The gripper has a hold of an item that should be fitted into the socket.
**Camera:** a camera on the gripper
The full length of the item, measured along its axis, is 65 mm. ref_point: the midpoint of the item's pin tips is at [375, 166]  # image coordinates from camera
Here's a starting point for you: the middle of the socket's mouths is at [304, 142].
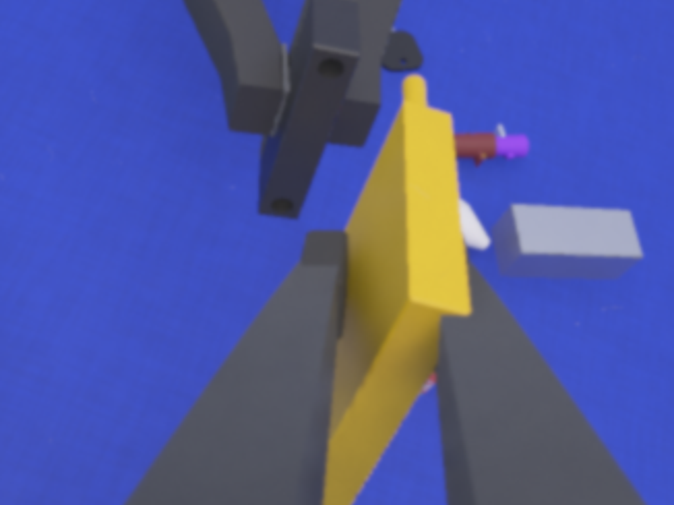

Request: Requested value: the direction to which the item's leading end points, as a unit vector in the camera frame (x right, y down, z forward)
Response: [0.00, -0.62, 0.79]
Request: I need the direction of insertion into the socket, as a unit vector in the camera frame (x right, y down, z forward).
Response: [-0.06, -0.75, 0.66]
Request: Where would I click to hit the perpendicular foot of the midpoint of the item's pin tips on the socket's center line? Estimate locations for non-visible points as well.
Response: [305, 172]
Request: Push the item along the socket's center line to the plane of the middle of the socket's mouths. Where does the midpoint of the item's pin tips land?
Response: [373, 136]
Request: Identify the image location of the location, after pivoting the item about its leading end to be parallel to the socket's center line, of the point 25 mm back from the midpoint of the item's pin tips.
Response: [382, 262]
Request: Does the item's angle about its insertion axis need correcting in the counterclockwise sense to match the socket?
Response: Yes.
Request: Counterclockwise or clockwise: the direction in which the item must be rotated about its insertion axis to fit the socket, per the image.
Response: counterclockwise
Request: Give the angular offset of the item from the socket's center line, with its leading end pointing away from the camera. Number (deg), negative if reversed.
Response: 10
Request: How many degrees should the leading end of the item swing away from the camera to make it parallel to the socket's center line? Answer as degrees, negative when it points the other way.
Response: -10
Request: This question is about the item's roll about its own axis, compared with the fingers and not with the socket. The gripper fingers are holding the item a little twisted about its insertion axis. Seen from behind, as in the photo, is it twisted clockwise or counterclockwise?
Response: Clockwise
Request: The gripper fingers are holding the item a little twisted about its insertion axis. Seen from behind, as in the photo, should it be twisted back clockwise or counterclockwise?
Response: Counterclockwise
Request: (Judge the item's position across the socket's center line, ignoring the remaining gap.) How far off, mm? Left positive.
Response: -15.1 mm
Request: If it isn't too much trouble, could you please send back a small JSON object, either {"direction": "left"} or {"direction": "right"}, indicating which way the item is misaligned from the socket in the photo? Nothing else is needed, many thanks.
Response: {"direction": "right"}
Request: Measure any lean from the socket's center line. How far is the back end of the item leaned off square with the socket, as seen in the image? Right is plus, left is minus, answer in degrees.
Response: -4°
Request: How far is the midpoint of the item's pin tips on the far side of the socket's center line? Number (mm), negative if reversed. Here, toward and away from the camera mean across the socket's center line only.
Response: -1.0
